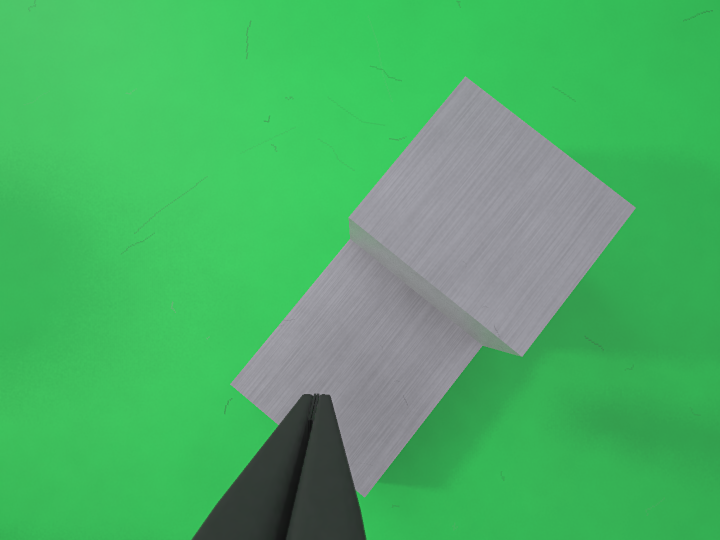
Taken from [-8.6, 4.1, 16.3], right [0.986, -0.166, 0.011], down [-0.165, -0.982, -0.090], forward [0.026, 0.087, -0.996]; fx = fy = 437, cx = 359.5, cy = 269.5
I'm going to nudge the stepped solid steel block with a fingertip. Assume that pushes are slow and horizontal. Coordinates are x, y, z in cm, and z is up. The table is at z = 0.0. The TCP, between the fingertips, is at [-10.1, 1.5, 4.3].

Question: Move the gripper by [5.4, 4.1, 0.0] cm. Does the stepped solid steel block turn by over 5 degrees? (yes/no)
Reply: no
